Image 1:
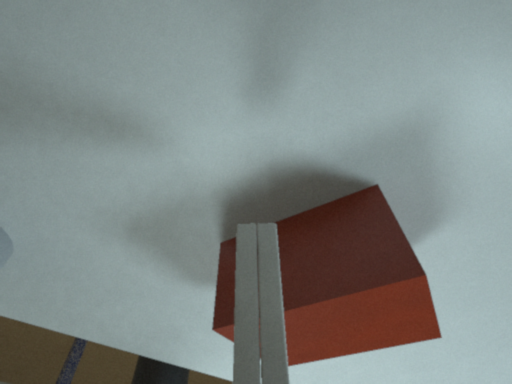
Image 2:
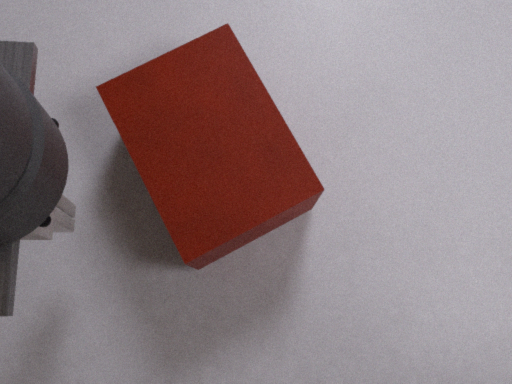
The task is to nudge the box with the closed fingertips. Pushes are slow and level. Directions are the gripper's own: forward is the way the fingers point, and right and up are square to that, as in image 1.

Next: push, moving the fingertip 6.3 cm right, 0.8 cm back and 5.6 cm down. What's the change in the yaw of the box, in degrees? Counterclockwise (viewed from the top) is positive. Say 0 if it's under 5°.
-30

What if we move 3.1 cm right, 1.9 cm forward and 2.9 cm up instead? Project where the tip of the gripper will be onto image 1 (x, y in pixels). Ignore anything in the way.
[334, 146]

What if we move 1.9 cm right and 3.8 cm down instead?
[294, 268]

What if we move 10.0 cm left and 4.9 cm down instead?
[77, 283]

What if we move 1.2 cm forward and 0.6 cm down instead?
[256, 215]

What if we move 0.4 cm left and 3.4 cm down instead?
[250, 266]

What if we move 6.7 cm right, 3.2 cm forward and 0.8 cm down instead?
[384, 183]

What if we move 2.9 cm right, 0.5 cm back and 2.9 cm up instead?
[345, 195]
